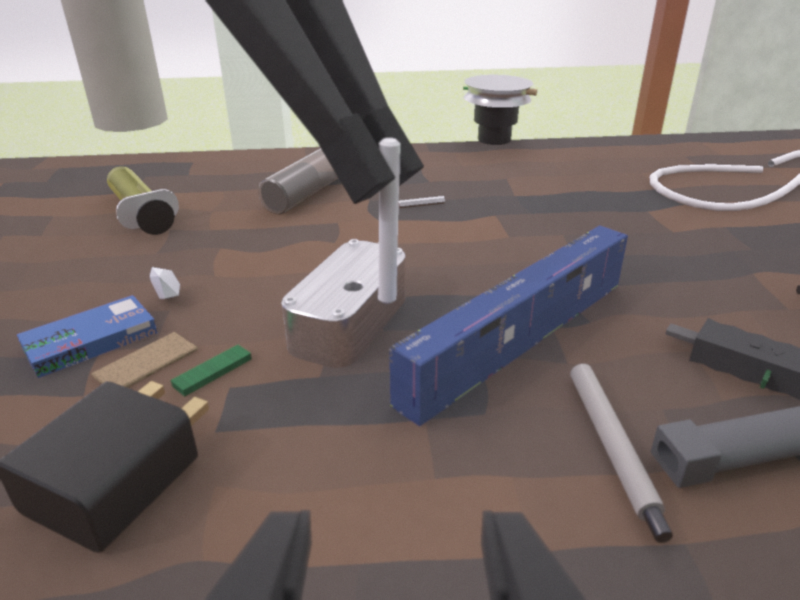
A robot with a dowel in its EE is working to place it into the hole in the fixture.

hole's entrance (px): (353, 286)
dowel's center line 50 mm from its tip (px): (389, 186)

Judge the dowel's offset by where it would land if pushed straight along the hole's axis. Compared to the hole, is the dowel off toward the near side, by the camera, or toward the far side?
Toward the near side, 22.9 mm.
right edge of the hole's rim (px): (363, 285)
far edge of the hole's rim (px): (353, 281)

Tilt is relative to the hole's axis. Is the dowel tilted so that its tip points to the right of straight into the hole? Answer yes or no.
no
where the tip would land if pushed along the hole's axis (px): (387, 312)
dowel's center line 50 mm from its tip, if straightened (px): (384, 189)
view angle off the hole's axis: 59.2°
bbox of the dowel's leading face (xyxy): [381, 297, 393, 303]

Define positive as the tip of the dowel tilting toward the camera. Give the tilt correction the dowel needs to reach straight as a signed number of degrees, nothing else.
-3.5

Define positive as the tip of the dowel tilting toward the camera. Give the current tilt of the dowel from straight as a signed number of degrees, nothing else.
3.5
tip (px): (387, 300)
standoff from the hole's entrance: 5.9 mm
